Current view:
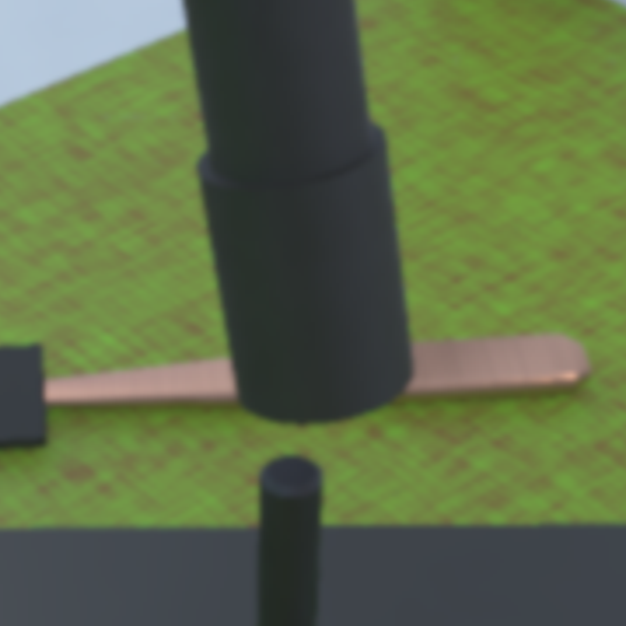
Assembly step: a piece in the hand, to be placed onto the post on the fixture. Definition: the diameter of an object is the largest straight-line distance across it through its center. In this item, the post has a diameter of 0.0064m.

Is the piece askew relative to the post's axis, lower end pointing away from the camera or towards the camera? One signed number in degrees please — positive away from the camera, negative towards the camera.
-10
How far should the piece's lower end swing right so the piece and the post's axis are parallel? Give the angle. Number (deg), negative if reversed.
-10
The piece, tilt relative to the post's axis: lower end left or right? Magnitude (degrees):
right, 10°
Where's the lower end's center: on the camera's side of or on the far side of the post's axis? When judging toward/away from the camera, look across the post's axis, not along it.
far side
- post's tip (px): (292, 470)
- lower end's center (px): (325, 383)
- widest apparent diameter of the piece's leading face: 180 px
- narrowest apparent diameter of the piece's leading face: 81 px
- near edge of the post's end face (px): (291, 486)
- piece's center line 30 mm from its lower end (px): (280, 84)
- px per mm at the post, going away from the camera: 6.5
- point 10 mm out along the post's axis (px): (294, 390)
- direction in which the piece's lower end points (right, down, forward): [0.18, 0.83, 0.53]
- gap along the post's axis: 9 mm
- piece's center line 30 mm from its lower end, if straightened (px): (338, 107)
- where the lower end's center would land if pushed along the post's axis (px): (321, 455)
